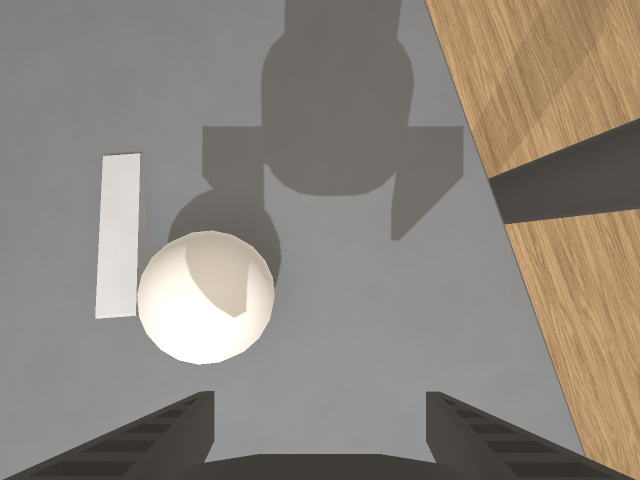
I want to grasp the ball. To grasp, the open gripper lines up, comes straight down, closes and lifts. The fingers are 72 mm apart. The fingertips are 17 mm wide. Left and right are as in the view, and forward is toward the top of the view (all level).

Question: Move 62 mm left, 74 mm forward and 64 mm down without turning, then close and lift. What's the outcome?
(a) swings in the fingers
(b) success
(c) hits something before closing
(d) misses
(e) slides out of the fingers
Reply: d

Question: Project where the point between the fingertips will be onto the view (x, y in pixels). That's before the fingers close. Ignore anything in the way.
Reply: (202, 215)

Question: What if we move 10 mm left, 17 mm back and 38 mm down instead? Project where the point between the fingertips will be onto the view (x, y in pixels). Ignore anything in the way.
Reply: (296, 414)

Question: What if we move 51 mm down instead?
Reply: (320, 366)
